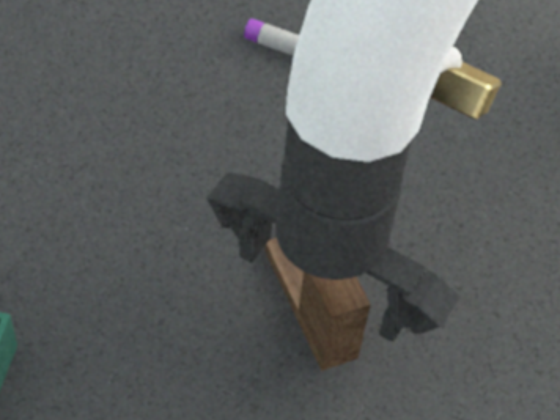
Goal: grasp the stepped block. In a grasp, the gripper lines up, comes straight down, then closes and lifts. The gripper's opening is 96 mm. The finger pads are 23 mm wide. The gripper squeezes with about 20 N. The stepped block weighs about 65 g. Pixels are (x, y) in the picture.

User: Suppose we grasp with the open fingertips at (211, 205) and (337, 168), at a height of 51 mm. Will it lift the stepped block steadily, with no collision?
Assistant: No
